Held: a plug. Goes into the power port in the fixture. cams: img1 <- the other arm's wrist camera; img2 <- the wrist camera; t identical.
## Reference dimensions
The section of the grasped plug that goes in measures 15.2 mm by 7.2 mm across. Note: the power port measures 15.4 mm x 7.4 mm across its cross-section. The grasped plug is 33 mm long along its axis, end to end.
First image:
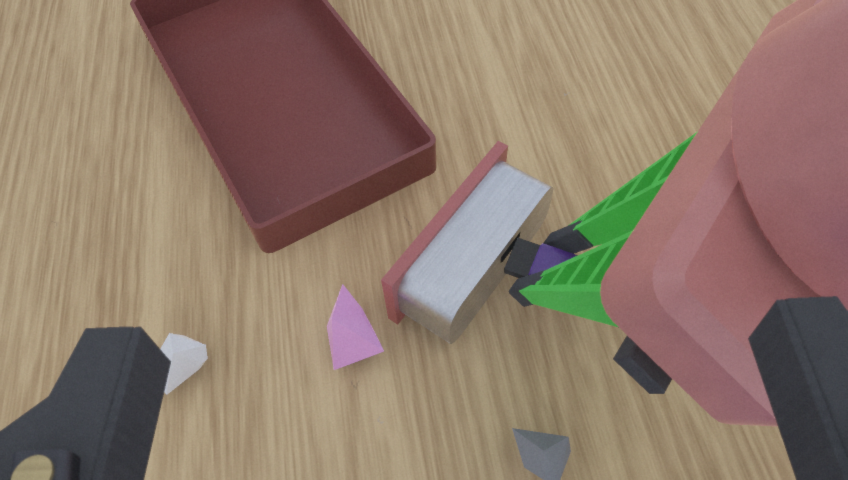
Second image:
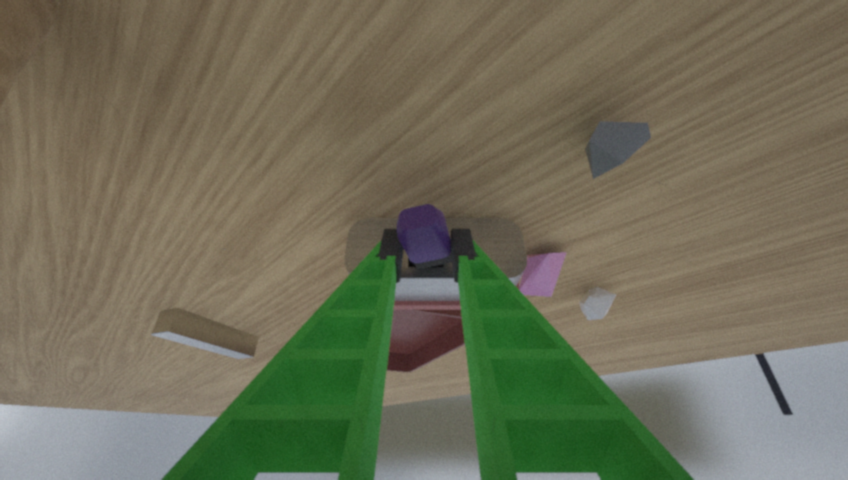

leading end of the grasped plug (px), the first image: [510, 256]
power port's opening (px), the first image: [510, 248]
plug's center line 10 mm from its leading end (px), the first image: [533, 264]
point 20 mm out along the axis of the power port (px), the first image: [552, 272]
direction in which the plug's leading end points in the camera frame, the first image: [-0.90, -0.32, 0.28]
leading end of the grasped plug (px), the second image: [433, 258]
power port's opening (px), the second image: [425, 259]
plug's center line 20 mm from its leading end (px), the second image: [424, 235]
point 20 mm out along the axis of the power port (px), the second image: [425, 235]
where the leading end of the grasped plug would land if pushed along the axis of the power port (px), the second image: [433, 261]
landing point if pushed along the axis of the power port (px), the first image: [505, 253]

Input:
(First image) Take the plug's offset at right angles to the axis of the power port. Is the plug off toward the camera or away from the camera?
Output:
toward the camera

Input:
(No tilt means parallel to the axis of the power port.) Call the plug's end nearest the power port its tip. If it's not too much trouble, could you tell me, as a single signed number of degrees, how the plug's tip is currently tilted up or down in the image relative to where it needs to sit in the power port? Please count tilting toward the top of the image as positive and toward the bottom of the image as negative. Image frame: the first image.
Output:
-11°

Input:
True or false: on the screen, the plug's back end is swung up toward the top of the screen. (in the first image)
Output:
True

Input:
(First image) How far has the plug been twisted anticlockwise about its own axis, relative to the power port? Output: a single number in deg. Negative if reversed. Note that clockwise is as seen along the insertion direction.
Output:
7

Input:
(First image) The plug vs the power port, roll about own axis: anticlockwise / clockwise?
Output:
anticlockwise

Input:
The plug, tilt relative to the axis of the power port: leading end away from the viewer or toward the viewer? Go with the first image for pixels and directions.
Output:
toward

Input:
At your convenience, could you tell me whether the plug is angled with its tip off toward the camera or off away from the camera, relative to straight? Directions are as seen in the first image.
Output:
Toward

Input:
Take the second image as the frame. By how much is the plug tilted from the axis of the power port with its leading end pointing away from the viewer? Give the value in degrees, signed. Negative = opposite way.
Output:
3

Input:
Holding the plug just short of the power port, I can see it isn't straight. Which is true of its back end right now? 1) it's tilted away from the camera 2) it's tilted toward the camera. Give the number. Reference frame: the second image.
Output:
2
